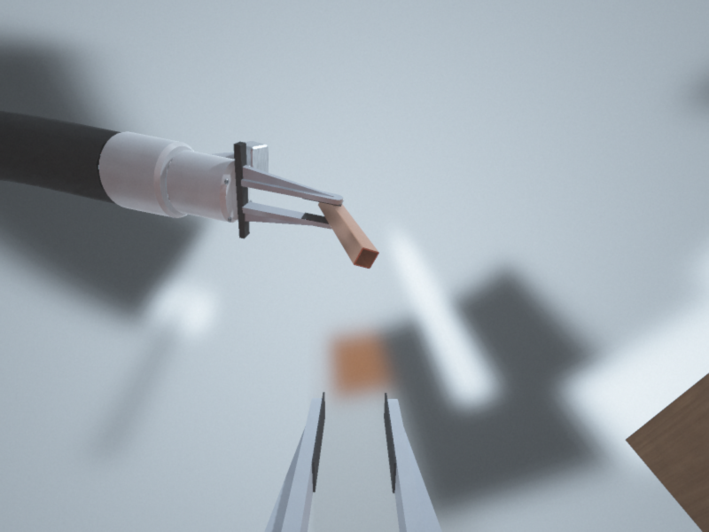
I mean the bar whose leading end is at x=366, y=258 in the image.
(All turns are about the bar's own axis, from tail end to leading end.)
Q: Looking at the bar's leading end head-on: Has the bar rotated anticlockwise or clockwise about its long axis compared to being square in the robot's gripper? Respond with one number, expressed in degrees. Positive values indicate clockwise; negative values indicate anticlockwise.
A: 19

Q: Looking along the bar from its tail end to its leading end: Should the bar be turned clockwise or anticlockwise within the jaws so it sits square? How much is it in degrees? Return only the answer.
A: clockwise, 19°

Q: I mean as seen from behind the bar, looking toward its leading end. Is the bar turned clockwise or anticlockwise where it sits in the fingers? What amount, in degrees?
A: anticlockwise, 19°

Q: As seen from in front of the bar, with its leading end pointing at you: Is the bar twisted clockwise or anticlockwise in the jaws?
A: clockwise
